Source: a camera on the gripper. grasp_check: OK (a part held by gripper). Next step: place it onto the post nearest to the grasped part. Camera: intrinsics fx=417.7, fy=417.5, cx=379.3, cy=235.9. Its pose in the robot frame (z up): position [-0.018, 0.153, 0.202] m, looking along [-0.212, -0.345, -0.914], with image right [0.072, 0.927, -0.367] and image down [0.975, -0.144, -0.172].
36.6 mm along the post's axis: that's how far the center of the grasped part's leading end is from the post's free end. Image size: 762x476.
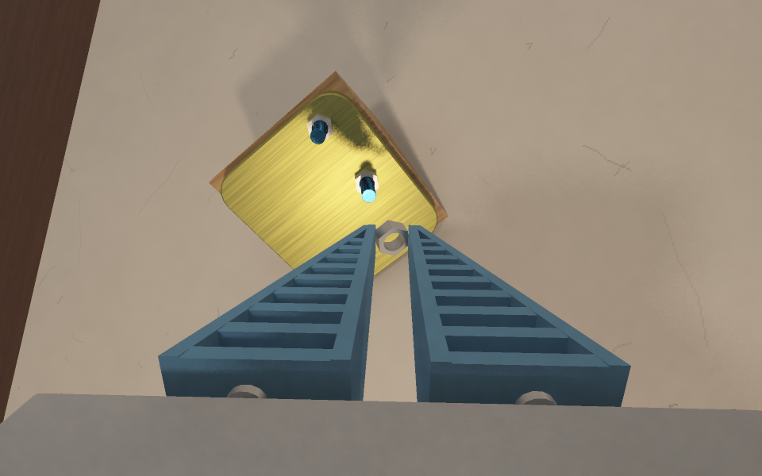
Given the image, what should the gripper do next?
Swing the part's tail end 10° left and 12° to the near side, pivoting on its leading end. Move the part 4.4 mm left and 1.0 mm to the near side. Then guide it straight on.
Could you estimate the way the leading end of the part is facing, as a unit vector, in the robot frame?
[-0.72, -0.46, -0.52]
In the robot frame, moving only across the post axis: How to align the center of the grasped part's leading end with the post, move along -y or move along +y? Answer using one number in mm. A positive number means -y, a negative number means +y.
+4.1
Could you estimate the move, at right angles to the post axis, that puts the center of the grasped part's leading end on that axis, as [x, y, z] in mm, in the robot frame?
[-0.2, -4.1, 2.0]
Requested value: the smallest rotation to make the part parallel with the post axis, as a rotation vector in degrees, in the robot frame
[9, -12, -2]
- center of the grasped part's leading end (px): (389, 233)
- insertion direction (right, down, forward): [-0.08, -0.42, 0.90]
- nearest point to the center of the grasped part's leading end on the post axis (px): (375, 233)
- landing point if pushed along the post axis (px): (380, 196)
